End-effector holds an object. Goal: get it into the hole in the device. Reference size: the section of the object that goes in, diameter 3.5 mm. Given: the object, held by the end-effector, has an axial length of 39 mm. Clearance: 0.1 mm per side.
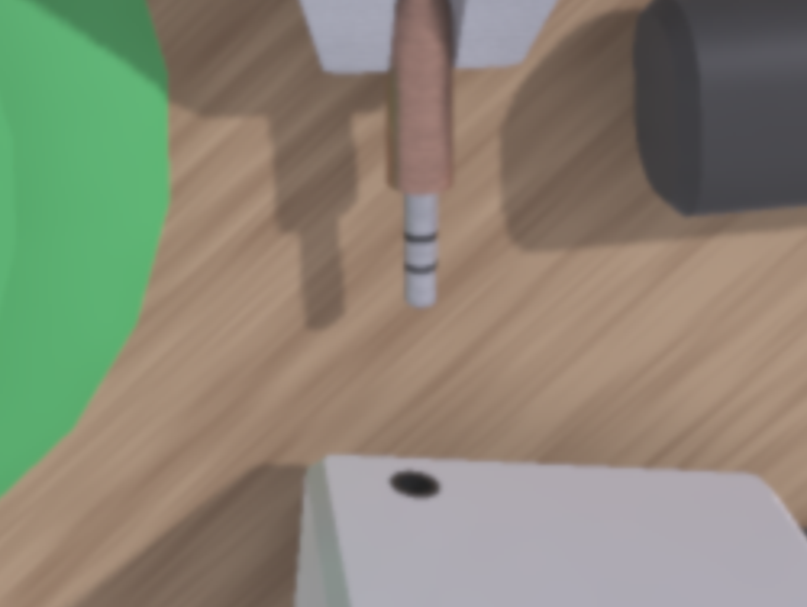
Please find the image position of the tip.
(419, 302)
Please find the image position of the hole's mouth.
(415, 484)
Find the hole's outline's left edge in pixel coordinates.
(397, 481)
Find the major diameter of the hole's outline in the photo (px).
35 px
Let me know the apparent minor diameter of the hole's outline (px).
18 px
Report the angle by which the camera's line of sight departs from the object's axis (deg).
63°
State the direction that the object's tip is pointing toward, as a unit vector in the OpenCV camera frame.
[0.05, 0.96, 0.29]
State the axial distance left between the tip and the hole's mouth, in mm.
20.0 mm
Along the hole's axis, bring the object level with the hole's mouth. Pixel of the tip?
(403, 469)
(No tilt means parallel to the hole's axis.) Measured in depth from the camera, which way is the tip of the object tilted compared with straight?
Away from the camera
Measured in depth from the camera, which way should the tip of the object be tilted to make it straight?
Toward the camera
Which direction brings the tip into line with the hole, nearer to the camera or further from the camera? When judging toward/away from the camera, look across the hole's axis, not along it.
nearer
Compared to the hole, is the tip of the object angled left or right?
Right.
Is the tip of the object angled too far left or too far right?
Too far right
